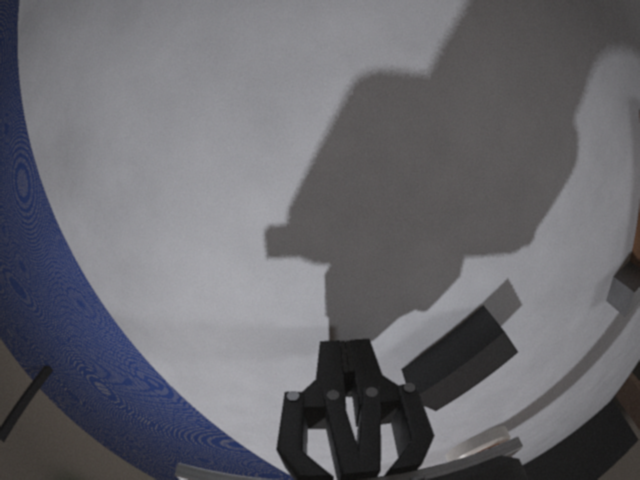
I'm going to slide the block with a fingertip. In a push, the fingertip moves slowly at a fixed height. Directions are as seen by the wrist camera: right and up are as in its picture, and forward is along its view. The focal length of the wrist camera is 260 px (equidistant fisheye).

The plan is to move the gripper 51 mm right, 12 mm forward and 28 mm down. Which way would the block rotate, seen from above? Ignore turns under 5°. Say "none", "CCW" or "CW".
CCW

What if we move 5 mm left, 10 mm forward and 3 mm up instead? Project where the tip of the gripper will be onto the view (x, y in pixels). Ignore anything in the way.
(334, 342)

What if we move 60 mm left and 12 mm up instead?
(226, 329)

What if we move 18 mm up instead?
(345, 320)
